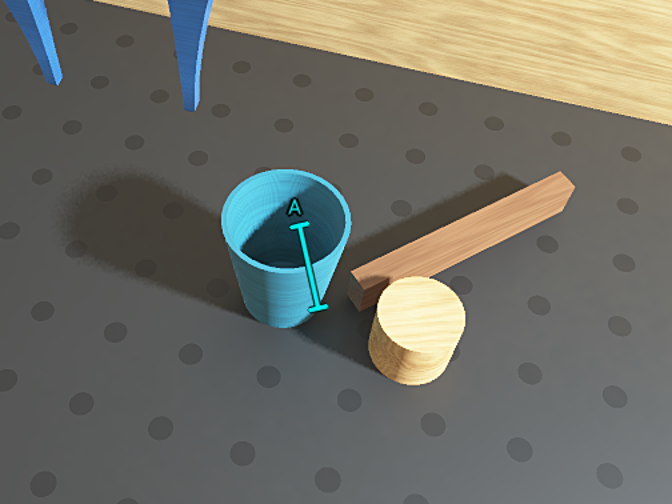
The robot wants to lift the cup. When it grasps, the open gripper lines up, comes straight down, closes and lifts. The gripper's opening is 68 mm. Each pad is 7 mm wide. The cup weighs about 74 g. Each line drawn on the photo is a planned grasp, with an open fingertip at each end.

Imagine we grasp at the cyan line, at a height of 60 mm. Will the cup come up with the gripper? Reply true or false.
true
